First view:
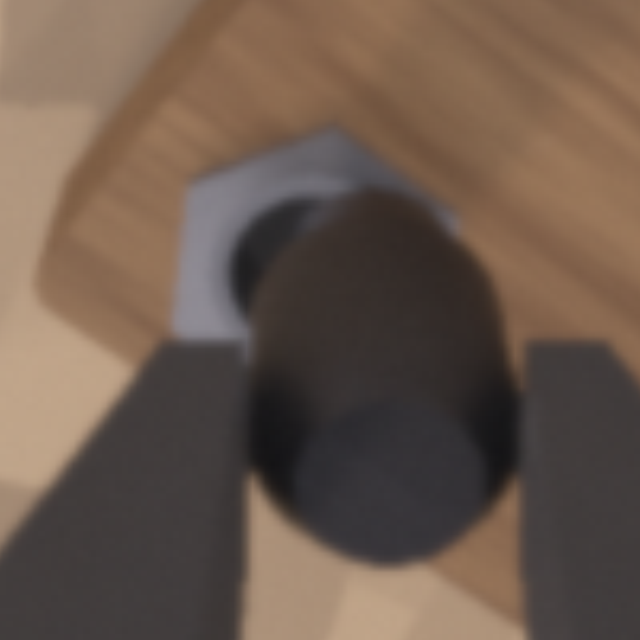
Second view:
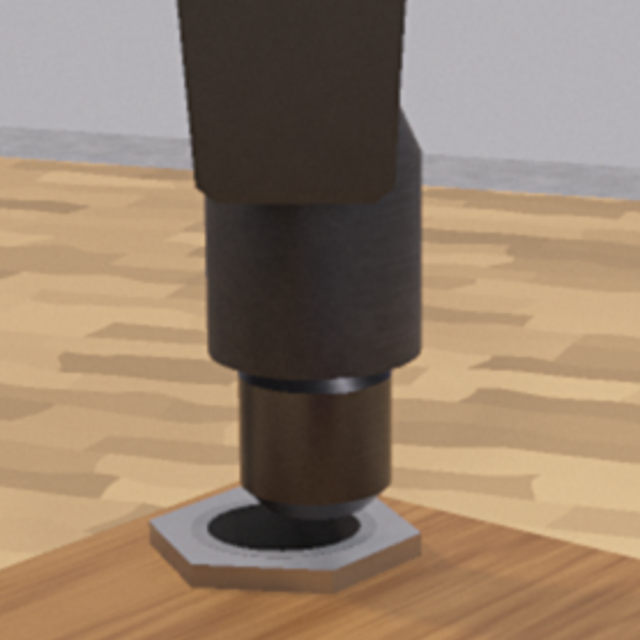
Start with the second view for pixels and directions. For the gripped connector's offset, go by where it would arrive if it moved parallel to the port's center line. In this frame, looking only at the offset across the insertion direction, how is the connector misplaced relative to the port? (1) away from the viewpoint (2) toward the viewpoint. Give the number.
2

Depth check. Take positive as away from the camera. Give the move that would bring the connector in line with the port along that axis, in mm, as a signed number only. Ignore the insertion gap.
+5

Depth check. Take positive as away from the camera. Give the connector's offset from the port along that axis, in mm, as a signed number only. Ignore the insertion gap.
-5

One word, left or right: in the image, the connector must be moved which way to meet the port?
left
